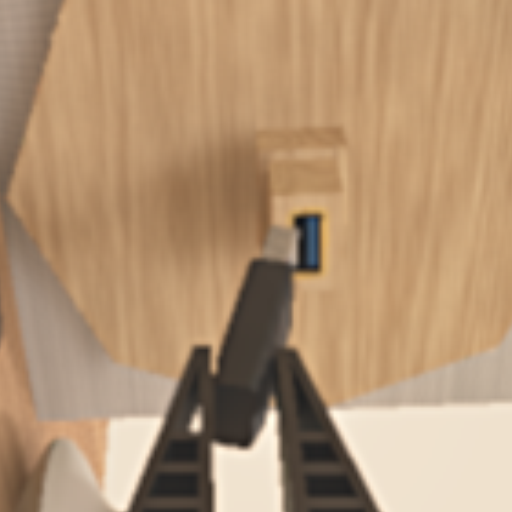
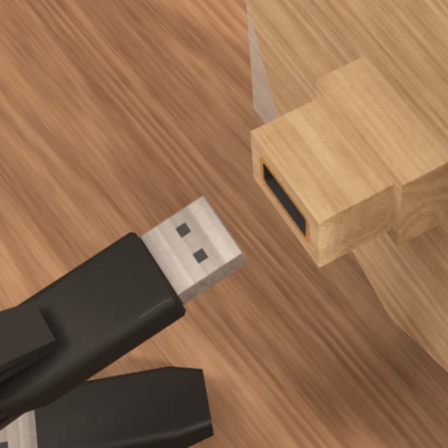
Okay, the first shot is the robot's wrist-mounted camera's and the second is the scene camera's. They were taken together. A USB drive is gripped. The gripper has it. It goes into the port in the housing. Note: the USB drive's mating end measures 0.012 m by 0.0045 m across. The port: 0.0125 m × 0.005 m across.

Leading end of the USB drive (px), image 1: (282, 256)
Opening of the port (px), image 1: (307, 243)
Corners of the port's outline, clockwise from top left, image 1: (293, 213), (322, 212), (322, 273), (293, 274)
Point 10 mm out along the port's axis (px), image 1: (312, 274)
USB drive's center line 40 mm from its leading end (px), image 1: (237, 405)
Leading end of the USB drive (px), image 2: (226, 228)
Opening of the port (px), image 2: (284, 199)
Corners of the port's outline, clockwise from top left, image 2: (263, 161), (306, 219), (306, 238), (264, 180)
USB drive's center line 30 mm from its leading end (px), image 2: (60, 336)
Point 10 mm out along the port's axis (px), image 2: (227, 228)
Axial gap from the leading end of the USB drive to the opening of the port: 8.7 mm
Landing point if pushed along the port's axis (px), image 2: (275, 203)
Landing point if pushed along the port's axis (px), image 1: (279, 229)
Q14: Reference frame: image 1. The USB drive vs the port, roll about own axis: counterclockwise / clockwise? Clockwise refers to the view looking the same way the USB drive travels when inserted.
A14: Clockwise
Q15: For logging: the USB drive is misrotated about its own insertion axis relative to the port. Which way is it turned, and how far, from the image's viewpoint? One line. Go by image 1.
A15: clockwise 4 degrees
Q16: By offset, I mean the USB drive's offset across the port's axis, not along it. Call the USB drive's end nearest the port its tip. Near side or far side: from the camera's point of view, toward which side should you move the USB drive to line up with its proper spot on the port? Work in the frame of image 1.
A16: Far side
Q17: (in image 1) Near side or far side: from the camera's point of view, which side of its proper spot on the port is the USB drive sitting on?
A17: Near side
